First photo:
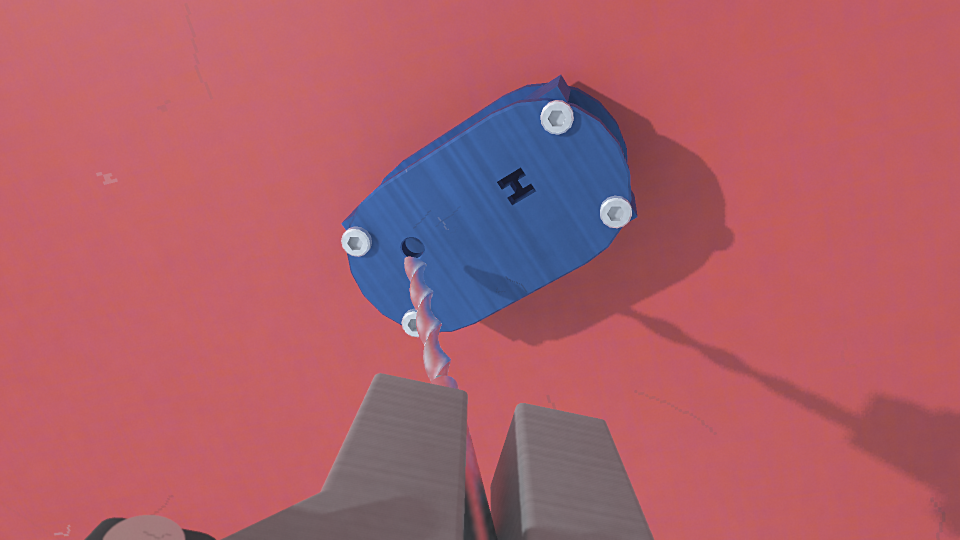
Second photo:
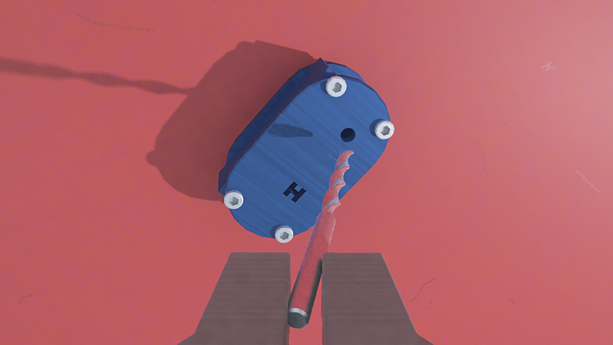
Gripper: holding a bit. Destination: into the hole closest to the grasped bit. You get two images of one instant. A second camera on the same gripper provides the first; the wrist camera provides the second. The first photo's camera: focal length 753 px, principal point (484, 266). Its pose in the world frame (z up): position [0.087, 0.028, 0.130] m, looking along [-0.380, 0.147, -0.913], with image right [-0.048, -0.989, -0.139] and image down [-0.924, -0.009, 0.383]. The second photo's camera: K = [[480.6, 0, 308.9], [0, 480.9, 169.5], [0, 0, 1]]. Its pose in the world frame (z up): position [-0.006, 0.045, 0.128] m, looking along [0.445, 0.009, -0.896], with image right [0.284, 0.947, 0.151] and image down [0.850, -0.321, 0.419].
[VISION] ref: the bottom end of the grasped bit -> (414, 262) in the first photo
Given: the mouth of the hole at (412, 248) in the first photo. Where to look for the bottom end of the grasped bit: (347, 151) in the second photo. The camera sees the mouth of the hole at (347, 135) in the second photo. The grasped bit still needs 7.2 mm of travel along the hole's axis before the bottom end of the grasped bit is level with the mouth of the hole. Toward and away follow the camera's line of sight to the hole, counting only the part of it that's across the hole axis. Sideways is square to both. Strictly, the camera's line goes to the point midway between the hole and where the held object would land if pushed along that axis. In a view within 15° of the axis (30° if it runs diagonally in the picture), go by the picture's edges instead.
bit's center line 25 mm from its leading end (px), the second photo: (332, 199)
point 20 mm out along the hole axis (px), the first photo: (380, 300)
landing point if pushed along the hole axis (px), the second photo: (340, 140)
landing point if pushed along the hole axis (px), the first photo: (424, 245)
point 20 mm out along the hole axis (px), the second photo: (368, 168)
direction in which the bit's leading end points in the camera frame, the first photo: [-0.18, -0.46, 0.87]
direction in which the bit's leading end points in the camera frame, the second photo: [0.18, -0.41, 0.89]

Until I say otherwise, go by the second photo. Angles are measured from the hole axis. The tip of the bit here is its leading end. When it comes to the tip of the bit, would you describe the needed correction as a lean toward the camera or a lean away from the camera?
Toward

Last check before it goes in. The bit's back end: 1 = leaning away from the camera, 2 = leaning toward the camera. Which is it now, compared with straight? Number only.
2

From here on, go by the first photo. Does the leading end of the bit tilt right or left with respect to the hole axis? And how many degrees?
left, 18°

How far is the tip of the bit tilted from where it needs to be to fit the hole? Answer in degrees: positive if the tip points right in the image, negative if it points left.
-18°
